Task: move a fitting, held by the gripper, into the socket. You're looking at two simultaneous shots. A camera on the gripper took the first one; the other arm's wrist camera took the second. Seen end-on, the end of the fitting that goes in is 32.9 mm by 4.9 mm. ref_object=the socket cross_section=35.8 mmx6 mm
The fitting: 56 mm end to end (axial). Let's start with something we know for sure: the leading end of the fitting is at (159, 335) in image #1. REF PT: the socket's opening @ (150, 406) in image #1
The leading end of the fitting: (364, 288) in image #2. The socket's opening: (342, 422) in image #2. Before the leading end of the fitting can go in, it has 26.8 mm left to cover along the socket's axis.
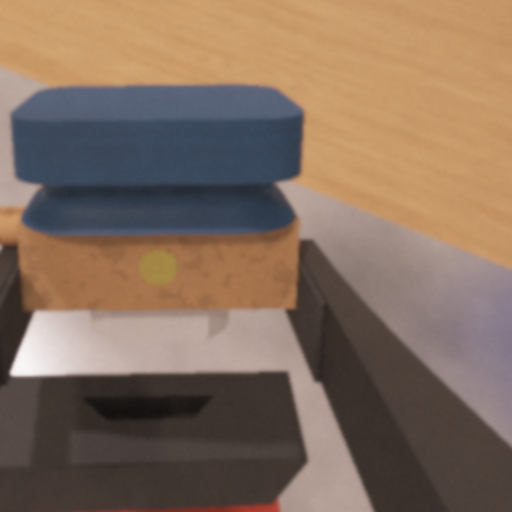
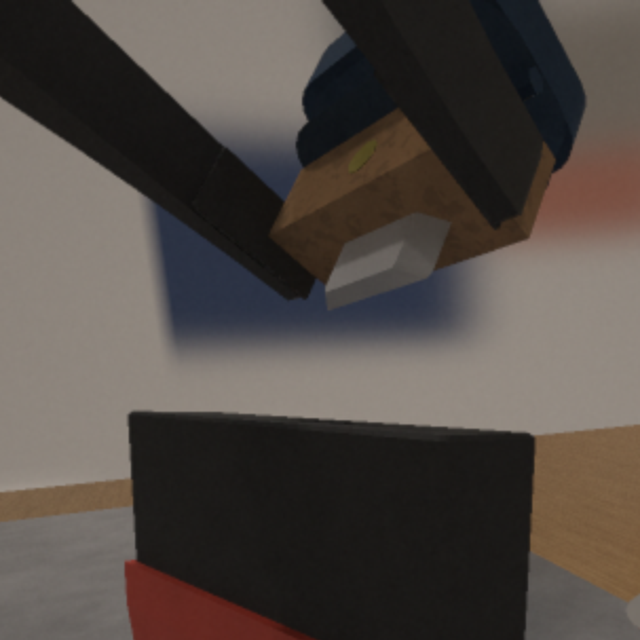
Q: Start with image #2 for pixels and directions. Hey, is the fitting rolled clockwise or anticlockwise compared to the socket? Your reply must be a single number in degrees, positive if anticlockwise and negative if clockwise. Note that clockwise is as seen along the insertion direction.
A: -5

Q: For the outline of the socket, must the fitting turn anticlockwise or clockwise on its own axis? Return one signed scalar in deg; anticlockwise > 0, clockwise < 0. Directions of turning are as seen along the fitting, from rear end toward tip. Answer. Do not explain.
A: 5

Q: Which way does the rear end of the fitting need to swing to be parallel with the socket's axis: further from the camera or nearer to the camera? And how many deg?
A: Nearer, 24°

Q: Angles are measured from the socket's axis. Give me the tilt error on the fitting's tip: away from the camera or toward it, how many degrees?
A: Toward the camera, 24°

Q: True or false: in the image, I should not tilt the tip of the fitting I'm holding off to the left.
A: True

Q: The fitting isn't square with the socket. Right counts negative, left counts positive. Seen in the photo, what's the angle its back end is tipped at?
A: -20°

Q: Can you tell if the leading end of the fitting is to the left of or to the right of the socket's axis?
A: Right

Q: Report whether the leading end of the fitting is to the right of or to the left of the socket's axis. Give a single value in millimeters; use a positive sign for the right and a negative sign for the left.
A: 4.3

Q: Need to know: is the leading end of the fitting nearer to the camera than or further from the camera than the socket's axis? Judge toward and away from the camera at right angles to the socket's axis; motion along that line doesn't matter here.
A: Further

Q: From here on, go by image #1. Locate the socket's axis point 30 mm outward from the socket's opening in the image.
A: (162, 352)

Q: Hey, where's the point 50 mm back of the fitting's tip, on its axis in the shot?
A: (157, 127)

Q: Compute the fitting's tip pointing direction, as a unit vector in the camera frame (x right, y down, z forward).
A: [0.01, 0.97, 0.25]

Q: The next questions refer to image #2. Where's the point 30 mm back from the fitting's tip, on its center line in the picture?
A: (411, 176)

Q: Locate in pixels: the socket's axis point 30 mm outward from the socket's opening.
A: (342, 266)

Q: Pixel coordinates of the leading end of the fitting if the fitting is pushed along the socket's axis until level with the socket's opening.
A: (364, 422)

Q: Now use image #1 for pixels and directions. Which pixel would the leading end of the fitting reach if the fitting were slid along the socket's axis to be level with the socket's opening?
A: (148, 384)
